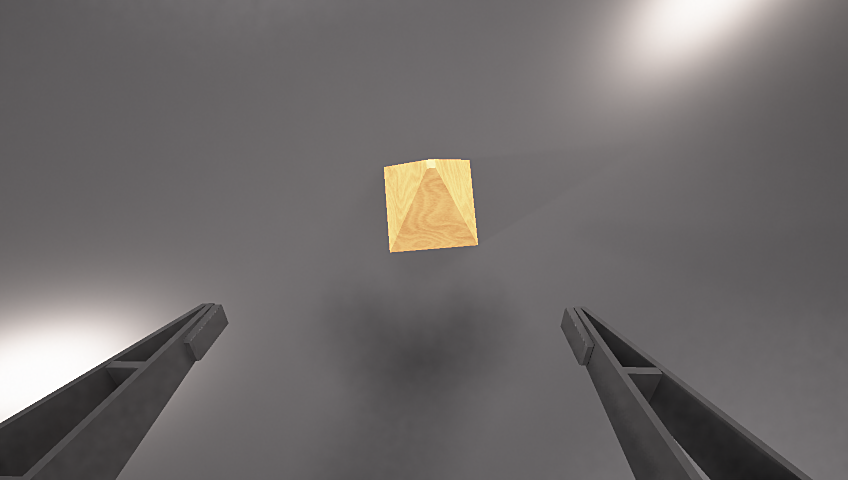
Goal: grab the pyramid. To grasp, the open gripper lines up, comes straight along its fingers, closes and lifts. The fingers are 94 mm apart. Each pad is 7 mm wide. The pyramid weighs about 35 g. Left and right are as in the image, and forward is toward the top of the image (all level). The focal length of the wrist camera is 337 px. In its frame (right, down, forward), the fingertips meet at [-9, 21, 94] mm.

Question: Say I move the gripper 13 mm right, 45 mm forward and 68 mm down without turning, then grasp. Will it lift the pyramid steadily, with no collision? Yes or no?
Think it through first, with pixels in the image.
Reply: Open fingertips: [340, 207] and [530, 208]
Their height above the table: 21 mm
Way in: clear.
The fingers overlap it by 17 mm from their tips.
Width at the pads: 35 mm
Once gripped, the pads press on it about 20° from head-on.
Weight: about 35 g
Center of mass: [430, 197]
The pads can hold that.
Answer: Yes

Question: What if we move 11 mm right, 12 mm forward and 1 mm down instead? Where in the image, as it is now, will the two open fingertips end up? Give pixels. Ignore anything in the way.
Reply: [269, 269] and [596, 272]

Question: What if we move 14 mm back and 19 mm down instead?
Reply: [256, 351] and [541, 354]

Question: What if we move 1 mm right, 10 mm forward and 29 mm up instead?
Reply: [150, 276] and [625, 279]
